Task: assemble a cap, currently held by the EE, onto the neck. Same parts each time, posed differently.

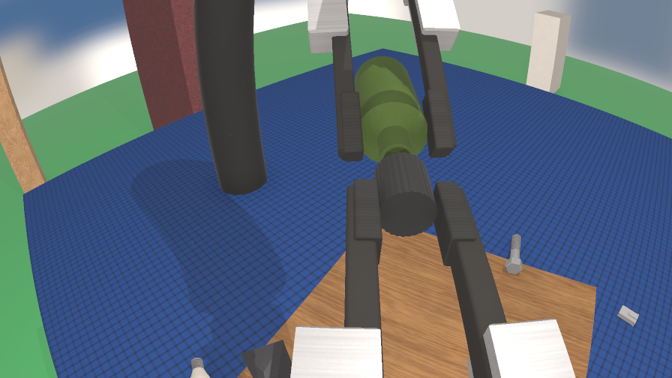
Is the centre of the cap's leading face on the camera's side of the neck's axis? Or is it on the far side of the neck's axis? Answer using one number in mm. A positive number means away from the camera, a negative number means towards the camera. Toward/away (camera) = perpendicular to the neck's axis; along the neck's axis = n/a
0.0
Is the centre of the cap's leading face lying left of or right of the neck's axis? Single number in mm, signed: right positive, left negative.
0.0
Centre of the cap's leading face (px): (400,174)
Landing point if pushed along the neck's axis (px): (397,160)

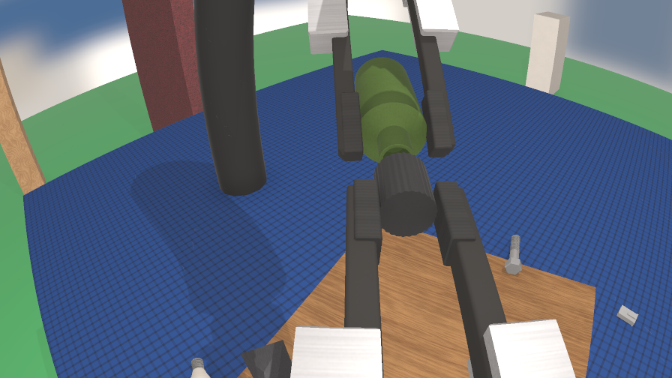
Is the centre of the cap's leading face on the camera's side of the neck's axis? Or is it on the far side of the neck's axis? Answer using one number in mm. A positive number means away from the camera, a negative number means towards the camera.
-0.5
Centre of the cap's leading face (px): (400,175)
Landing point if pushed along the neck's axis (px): (397,158)

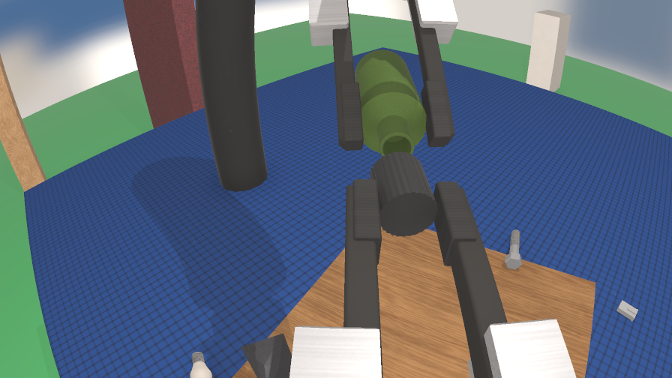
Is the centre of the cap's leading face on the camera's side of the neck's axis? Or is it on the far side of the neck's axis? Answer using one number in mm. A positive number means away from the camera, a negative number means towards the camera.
1.5
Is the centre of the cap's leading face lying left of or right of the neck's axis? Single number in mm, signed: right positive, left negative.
-2.1
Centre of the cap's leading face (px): (396,173)
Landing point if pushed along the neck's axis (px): (392,152)

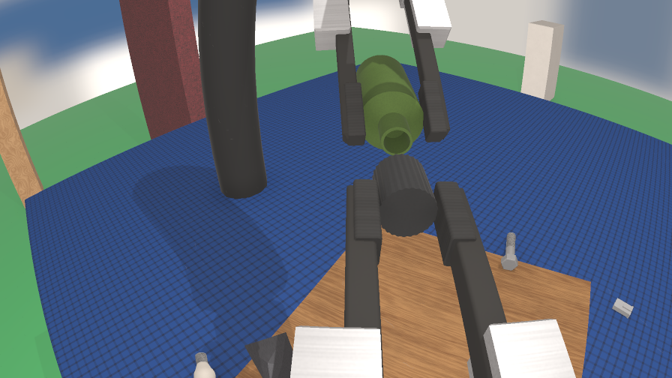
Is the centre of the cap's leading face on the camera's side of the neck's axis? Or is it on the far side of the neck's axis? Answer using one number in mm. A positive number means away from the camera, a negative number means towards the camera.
-0.8
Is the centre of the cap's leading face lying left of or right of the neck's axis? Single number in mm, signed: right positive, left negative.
-2.6
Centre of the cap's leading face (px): (398,177)
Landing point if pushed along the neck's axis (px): (391,141)

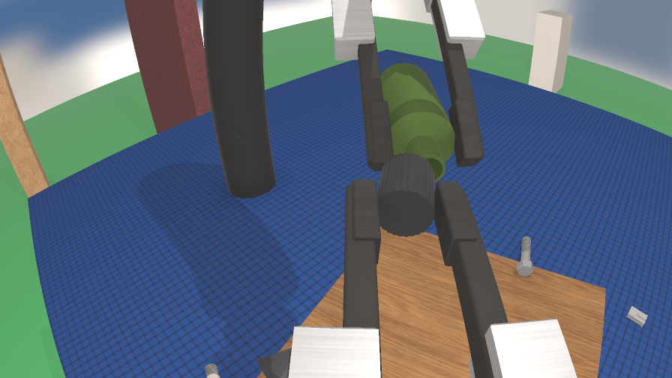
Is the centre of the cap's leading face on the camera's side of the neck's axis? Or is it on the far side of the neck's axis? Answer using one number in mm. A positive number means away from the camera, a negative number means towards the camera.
-5.4
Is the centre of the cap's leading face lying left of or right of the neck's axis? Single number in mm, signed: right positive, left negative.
-8.6
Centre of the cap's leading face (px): (407,175)
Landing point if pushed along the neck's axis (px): (405,165)
